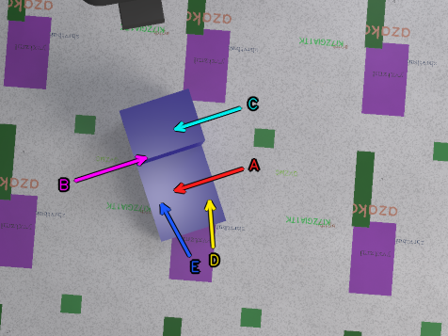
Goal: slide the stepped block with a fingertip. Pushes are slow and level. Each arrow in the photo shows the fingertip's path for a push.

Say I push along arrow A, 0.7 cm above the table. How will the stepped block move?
It slides, and turns clockwise by about 35° (seen from above).

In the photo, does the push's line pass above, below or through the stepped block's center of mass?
Below it

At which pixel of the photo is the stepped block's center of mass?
(168, 152)

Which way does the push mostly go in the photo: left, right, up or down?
left
